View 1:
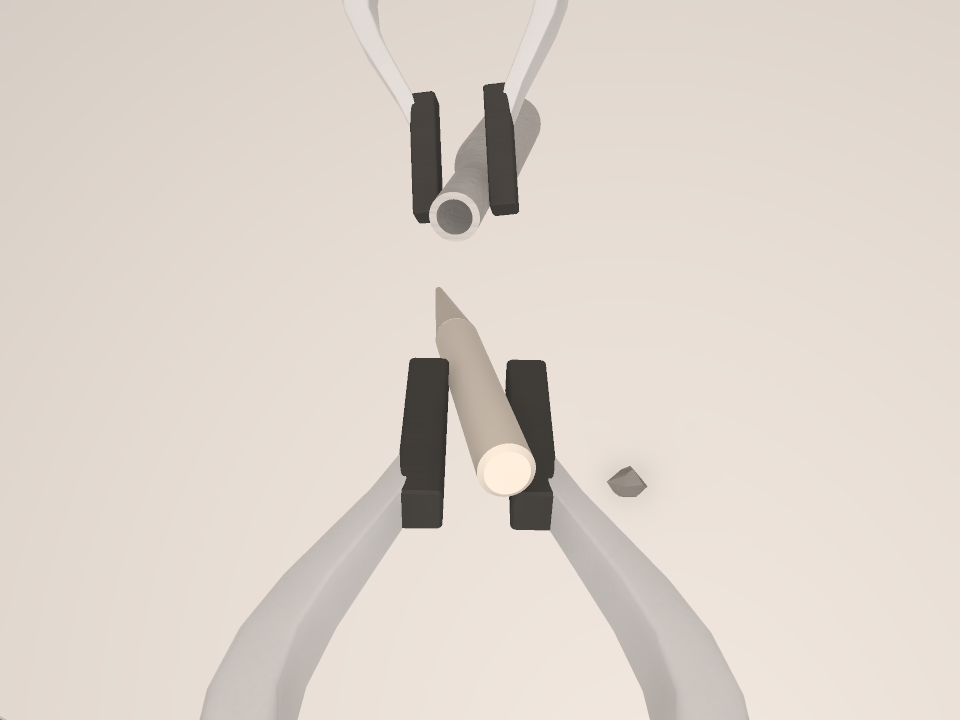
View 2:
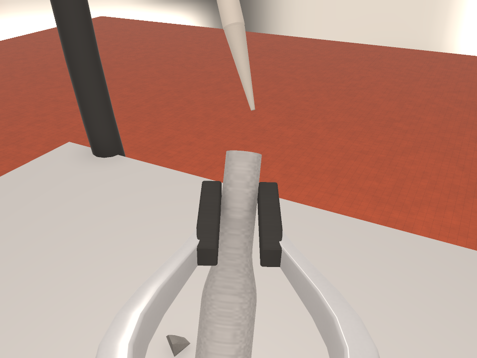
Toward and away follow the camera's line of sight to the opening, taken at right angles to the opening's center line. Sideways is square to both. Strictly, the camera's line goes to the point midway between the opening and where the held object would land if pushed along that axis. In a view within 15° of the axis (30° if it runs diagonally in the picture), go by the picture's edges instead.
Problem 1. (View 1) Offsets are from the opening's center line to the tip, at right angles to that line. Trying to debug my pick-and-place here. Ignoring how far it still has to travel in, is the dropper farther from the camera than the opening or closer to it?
Farther
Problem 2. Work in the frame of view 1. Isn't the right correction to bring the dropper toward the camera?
Yes
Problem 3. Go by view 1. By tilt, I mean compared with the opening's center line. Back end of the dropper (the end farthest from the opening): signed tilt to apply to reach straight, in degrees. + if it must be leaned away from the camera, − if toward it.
13.5°
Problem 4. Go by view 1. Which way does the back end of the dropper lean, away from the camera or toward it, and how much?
Toward the camera, 13.5 degrees.
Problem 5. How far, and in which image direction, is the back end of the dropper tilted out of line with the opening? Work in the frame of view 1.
13.2° to the right
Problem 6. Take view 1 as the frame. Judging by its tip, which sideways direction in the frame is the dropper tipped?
Left
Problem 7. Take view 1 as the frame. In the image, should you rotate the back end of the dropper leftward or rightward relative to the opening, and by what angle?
Leftward, 13.2°
